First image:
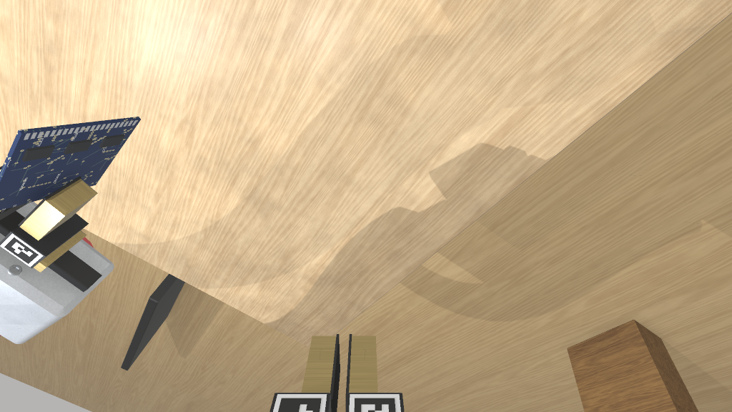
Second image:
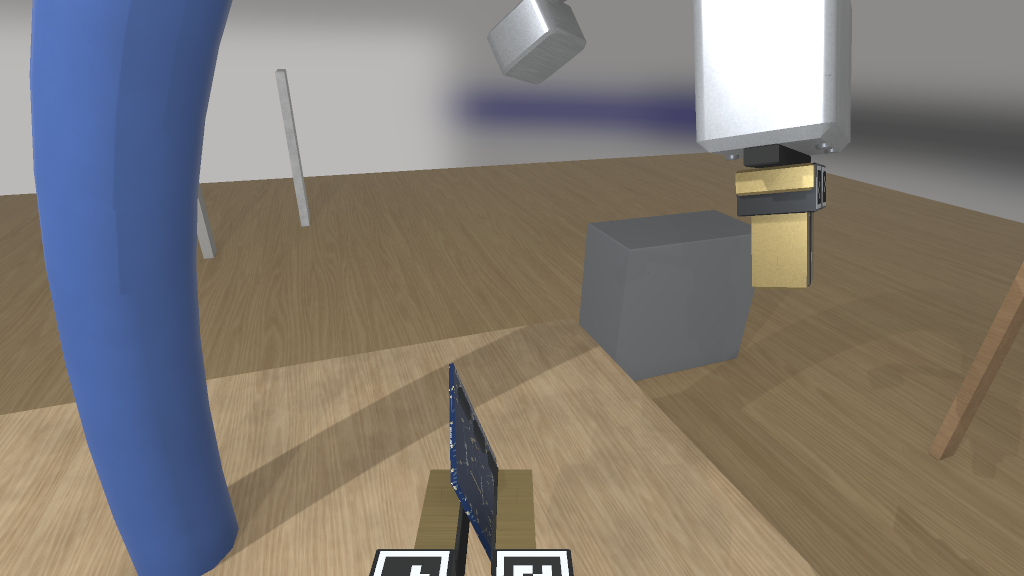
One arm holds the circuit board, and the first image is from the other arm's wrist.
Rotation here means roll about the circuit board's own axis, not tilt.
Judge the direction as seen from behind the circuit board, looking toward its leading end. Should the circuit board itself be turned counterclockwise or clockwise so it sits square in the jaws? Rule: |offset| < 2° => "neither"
clockwise
